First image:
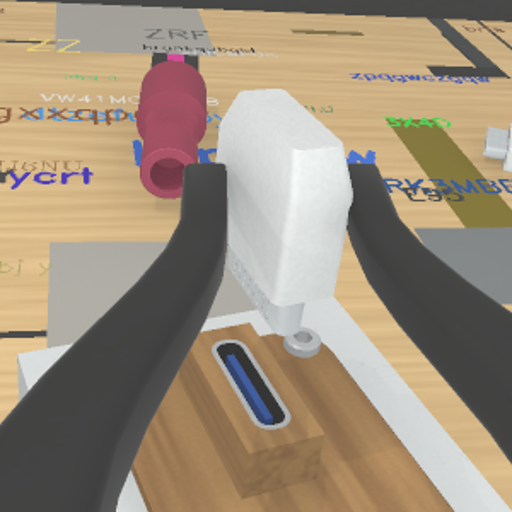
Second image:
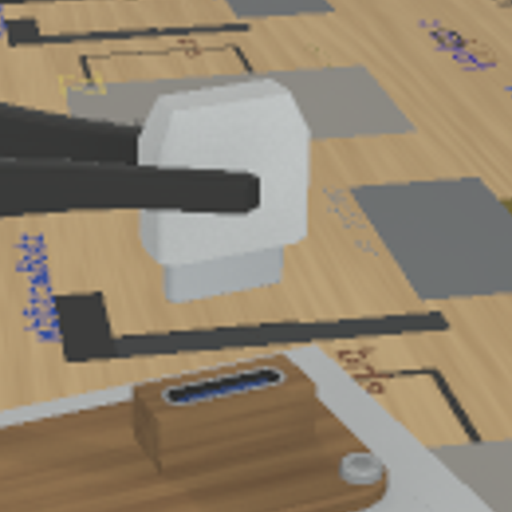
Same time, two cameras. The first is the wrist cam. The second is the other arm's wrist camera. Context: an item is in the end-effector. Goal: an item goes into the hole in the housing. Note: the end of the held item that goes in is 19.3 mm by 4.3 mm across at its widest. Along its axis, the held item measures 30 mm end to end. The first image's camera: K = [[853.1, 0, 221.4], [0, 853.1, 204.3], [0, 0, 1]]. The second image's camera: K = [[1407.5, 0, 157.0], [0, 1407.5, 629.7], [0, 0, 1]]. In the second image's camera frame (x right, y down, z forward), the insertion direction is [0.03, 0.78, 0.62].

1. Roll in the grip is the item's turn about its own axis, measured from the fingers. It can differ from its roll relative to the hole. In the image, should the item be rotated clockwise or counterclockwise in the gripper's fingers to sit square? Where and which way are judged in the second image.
clockwise
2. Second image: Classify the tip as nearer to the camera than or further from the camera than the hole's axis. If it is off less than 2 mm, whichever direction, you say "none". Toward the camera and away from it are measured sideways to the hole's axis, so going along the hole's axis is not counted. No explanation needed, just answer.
none
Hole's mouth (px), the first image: (249, 381)
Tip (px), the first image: (261, 296)
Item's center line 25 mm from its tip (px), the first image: (283, 148)
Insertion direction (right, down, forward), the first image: [-0.09, 0.86, 0.51]
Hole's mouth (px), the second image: (223, 386)
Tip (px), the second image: (223, 288)
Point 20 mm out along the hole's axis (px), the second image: (224, 270)
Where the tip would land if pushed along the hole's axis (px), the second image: (223, 386)
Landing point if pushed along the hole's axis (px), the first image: (249, 381)
